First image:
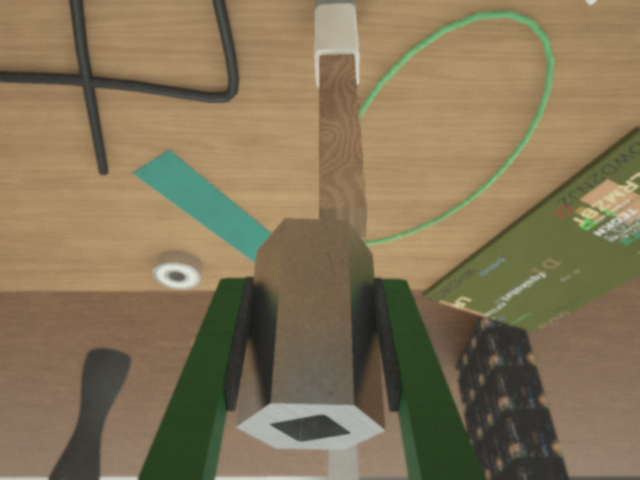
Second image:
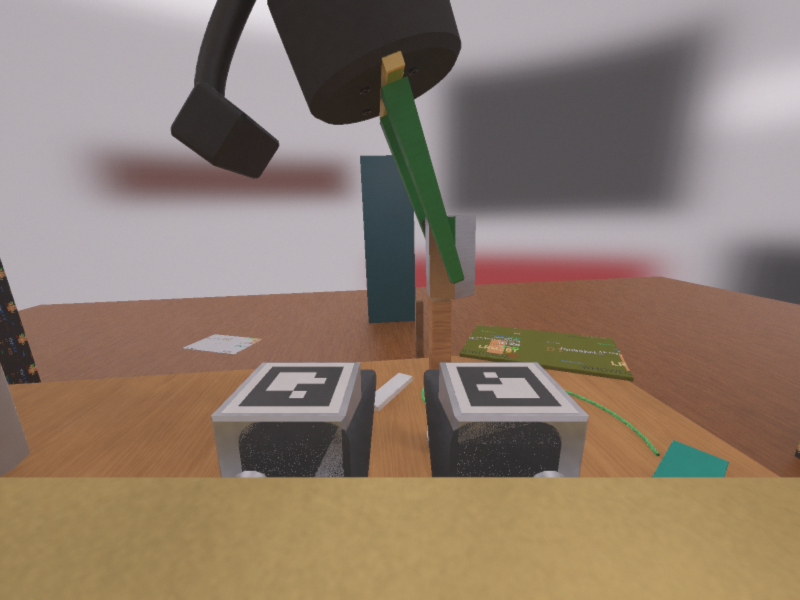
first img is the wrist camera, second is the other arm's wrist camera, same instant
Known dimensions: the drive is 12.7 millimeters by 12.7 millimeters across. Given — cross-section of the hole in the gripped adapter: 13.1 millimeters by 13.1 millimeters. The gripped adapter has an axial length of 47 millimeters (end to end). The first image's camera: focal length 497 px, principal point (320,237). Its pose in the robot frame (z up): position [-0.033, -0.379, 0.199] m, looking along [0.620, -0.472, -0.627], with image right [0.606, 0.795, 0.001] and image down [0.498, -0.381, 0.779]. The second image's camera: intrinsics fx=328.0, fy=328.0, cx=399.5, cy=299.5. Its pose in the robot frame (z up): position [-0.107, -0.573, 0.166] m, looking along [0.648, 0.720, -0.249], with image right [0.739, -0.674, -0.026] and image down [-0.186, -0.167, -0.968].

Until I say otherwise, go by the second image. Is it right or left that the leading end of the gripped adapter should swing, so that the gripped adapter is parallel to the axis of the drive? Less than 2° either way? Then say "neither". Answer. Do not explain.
neither

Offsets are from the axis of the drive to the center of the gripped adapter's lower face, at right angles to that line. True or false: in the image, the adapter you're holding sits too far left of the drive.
False

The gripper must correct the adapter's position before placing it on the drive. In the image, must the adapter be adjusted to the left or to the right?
To the left

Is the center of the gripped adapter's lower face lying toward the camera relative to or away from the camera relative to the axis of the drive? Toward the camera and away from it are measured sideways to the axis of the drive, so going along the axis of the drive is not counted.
toward

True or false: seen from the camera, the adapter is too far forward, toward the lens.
True

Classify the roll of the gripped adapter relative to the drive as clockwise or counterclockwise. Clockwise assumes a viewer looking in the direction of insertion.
counterclockwise

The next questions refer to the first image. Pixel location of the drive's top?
(343,224)

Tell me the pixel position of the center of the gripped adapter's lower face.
(314,251)

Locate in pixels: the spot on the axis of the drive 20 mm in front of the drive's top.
(345,286)

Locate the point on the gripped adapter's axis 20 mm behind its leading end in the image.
(313,316)

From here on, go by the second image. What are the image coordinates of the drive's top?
(439,299)

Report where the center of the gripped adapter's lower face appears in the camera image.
(449,293)

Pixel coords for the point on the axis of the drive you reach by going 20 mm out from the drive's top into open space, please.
(439,269)

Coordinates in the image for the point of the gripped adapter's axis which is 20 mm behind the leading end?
(449,261)

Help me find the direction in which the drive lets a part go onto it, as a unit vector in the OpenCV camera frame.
[0.03, 0.97, 0.25]

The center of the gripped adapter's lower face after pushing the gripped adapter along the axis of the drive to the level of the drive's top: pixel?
(449,302)

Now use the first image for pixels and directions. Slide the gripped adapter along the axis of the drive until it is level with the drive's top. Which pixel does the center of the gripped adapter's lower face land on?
(315,235)
